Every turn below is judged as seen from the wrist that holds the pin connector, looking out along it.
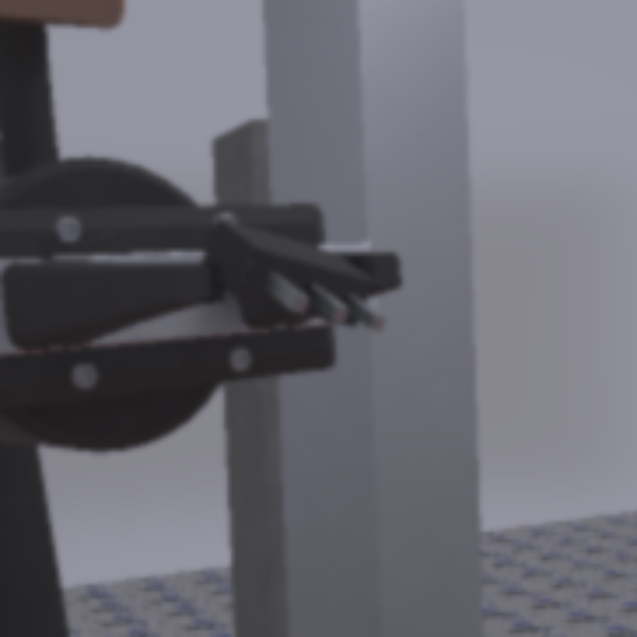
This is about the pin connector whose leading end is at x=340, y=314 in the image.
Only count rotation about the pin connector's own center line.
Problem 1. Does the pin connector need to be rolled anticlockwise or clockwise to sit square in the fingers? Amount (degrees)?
Clockwise, 17°

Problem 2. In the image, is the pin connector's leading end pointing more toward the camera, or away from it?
Toward
